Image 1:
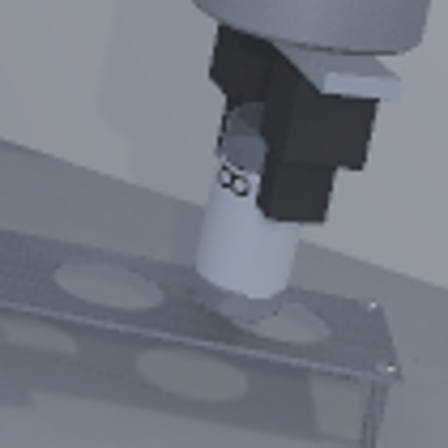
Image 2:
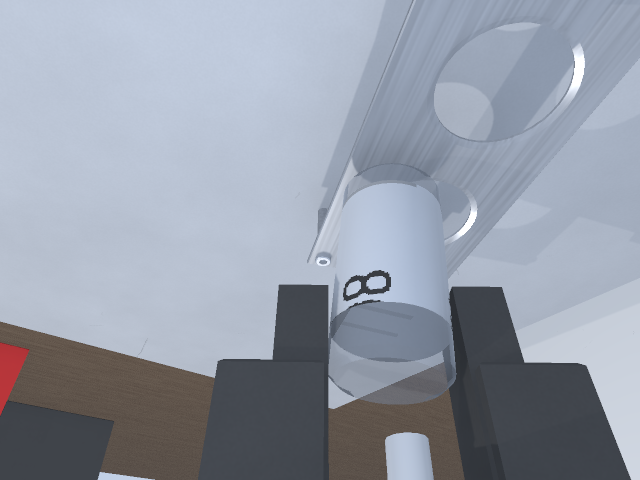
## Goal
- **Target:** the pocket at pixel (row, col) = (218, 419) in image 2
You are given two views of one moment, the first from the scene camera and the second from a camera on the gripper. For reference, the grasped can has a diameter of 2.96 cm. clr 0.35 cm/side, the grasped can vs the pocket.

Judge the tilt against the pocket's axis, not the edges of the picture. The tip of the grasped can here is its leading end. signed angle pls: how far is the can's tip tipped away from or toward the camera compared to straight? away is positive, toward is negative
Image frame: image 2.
+3°

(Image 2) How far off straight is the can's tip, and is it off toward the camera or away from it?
3°, away from the camera

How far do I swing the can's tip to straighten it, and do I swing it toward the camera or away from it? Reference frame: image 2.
3°, toward the camera

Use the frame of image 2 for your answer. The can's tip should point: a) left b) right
a

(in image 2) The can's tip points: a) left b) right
b

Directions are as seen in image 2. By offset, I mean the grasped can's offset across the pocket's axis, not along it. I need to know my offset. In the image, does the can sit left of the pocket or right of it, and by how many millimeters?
Left of it, 8.2 mm

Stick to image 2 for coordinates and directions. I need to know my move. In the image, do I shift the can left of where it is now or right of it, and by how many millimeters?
Right of it, 8.2 mm

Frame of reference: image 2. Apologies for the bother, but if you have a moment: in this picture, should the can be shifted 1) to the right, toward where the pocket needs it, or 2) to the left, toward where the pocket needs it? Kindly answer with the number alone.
1

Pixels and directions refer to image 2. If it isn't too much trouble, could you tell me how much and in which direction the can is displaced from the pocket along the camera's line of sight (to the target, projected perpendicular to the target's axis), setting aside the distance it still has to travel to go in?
23.6 mm toward the camera
